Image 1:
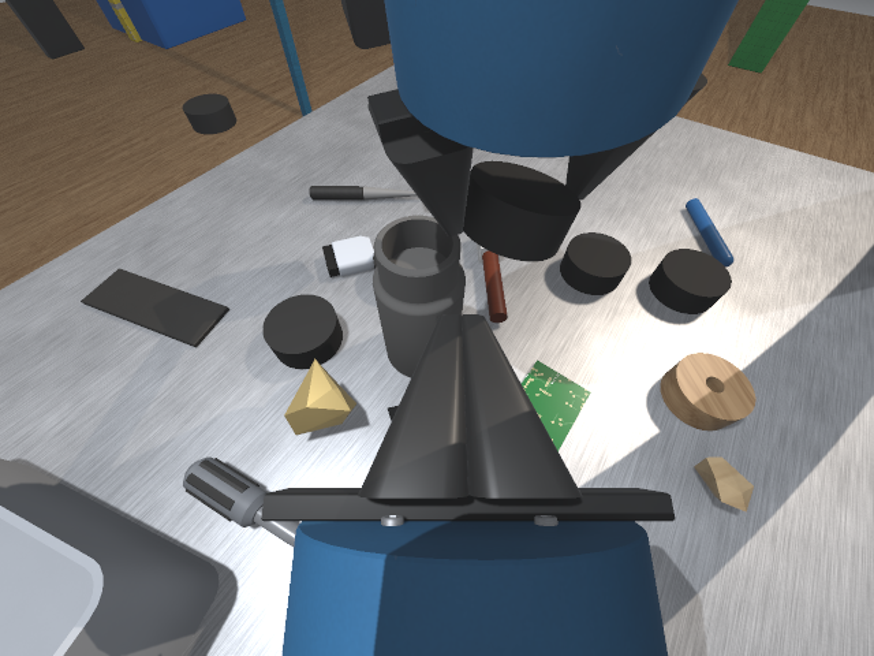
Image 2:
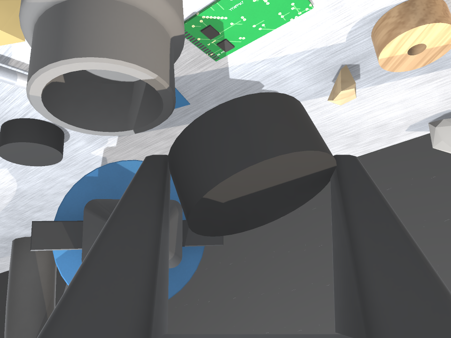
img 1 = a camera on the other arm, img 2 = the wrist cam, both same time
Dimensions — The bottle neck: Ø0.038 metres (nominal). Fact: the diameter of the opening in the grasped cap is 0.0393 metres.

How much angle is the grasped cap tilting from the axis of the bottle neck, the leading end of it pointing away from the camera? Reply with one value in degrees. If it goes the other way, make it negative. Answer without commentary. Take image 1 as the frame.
-13
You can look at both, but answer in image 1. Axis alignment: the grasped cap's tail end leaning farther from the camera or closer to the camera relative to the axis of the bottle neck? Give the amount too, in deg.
13° farther
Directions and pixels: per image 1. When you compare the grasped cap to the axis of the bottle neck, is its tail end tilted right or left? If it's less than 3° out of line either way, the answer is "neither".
Right
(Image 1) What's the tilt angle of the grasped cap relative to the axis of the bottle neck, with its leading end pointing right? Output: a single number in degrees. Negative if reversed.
-11
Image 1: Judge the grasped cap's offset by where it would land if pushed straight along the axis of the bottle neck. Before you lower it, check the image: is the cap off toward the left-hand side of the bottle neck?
No
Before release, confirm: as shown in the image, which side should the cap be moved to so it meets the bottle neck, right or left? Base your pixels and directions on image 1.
Left
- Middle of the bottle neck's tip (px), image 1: (417, 243)
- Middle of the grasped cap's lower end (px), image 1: (508, 230)
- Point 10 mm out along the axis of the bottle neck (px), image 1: (416, 224)
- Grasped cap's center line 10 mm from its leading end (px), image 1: (517, 208)
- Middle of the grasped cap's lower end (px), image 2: (238, 144)
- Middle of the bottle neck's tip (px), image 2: (105, 105)
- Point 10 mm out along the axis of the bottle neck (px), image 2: (104, 138)
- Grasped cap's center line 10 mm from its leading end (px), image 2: (250, 171)
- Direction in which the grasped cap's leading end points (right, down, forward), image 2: [-0.35, -0.82, 0.46]
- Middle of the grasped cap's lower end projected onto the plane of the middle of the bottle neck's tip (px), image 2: (235, 117)
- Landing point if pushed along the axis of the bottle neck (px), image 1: (504, 246)
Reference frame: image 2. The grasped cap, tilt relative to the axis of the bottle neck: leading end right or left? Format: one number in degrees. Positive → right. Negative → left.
-14
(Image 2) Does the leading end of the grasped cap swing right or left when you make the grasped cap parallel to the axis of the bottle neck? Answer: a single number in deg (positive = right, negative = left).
14
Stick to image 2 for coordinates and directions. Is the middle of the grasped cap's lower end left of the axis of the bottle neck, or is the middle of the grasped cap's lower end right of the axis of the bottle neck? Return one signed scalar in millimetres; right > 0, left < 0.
36.7
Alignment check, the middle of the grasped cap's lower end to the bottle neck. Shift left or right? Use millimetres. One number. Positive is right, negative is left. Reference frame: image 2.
-36.7
